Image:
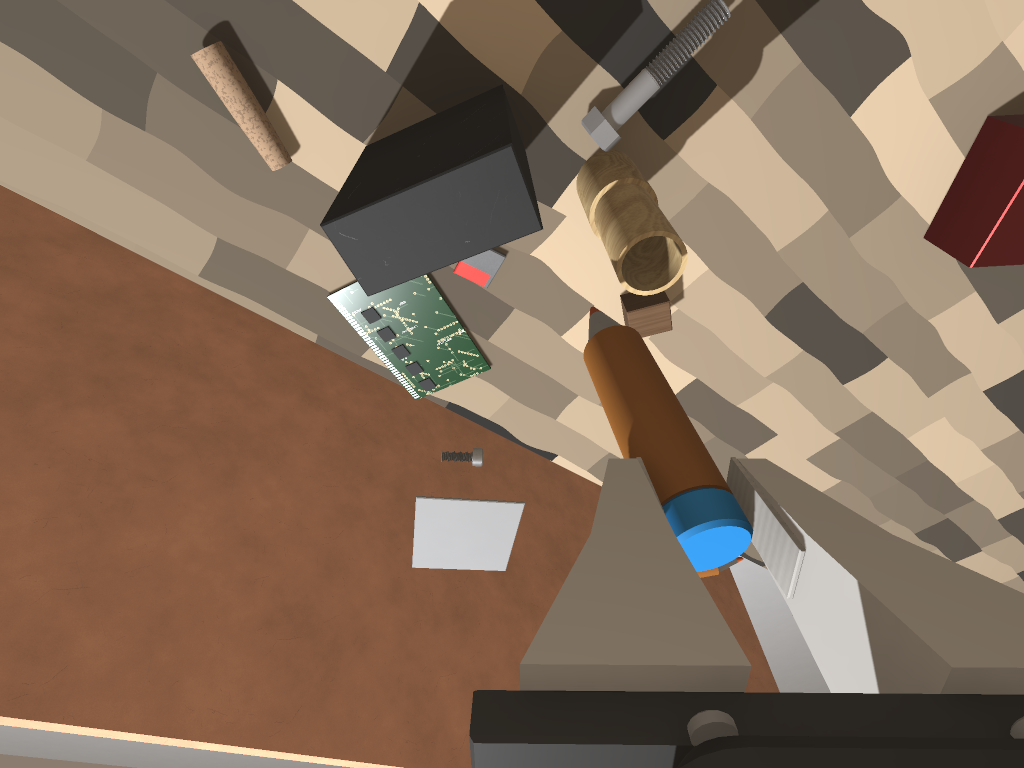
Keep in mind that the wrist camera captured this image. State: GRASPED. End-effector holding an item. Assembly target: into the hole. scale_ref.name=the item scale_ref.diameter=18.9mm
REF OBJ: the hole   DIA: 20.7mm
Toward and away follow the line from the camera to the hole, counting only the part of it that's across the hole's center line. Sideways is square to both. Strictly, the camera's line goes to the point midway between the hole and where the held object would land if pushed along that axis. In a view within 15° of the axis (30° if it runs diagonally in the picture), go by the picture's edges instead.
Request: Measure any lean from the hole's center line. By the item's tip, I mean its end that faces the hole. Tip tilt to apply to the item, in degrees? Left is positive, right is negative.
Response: -4.8°
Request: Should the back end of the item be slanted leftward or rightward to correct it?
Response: It should be slanted leftward.
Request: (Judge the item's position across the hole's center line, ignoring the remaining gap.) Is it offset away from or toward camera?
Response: Away
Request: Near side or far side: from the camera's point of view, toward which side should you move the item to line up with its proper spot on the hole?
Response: Near side
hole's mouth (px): (651, 264)
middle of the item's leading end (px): (592, 308)
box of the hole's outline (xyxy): [621, 236, 682, 290]
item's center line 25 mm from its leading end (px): (613, 351)
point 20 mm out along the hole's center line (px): (668, 294)
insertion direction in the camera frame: [-0.05, -0.65, 0.76]
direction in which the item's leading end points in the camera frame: [-0.14, -0.64, 0.75]
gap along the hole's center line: 7.0 mm
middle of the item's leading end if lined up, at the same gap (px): (657, 274)
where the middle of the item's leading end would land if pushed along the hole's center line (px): (589, 298)
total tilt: 5.2°
